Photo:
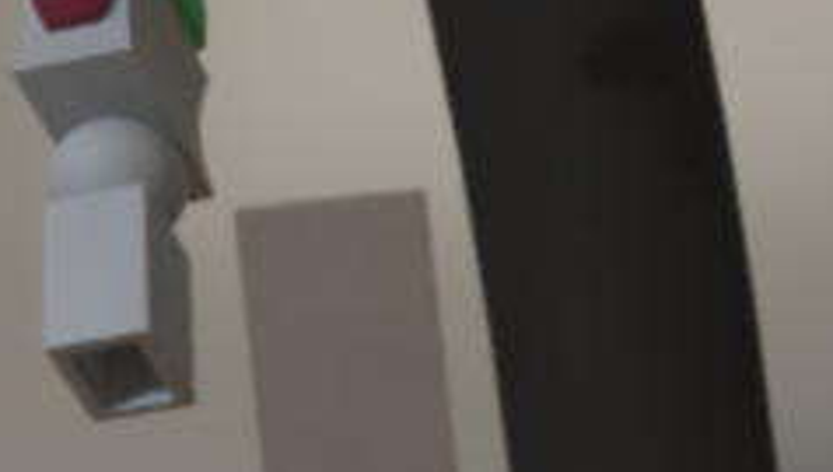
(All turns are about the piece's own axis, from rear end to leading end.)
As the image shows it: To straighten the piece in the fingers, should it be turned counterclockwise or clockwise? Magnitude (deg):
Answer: 15.0 deg clockwise
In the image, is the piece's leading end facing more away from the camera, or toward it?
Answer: Toward
